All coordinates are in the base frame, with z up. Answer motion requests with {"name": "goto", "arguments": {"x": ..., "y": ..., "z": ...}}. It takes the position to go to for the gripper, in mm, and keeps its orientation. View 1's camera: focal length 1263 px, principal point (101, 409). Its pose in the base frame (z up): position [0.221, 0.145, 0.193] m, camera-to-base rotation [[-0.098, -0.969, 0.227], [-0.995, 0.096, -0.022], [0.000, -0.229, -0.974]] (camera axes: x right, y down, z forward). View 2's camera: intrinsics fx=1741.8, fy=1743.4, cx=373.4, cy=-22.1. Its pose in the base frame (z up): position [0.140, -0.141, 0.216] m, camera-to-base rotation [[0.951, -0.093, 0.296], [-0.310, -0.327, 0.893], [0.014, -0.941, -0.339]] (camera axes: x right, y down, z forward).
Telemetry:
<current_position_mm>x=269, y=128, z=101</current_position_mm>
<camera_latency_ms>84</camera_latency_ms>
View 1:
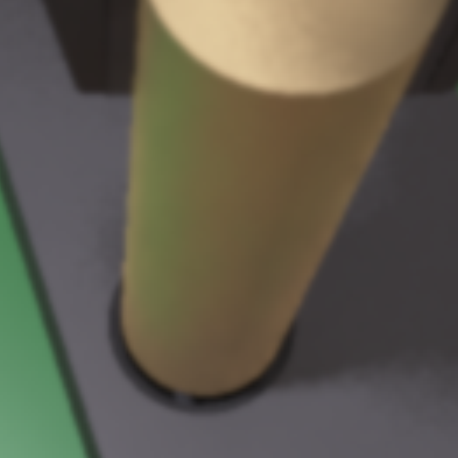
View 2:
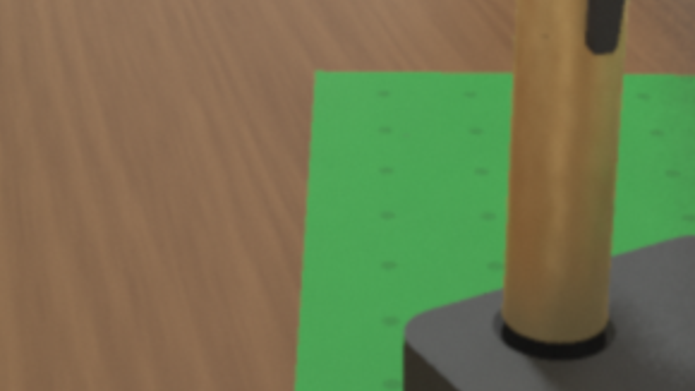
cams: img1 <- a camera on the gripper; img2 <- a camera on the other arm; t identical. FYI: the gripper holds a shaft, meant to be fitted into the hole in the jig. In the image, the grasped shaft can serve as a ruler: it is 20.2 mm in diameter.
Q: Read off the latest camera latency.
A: 84 ms
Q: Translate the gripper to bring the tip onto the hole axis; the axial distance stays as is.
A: {"name": "goto", "arguments": {"x": 269, "y": 128, "z": 101}}
